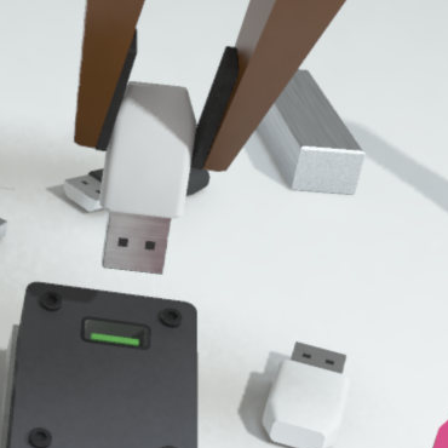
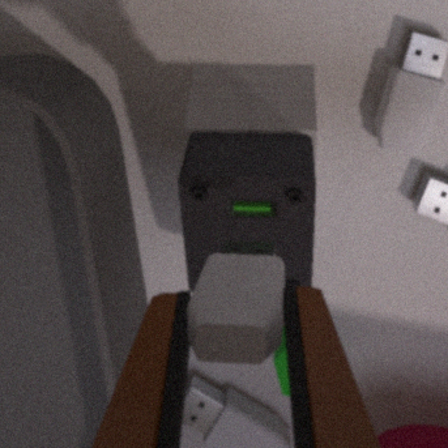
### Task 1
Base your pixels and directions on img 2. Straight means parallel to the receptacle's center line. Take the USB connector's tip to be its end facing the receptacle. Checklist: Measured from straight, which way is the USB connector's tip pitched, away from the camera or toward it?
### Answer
The tip is pitched 32° away from the camera.
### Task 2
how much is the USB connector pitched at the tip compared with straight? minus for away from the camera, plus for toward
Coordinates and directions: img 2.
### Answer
-32°
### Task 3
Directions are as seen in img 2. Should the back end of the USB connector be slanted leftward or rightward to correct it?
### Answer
It should be slanted rightward.
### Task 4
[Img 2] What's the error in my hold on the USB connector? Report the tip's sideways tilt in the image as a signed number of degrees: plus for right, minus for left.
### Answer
3°
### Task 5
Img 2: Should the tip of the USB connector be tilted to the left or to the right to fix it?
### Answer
The tip should be tilted to the left.
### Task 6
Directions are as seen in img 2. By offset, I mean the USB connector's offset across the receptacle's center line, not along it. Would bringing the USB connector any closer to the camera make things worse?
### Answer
Yes
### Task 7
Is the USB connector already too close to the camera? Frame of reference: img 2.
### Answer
Yes
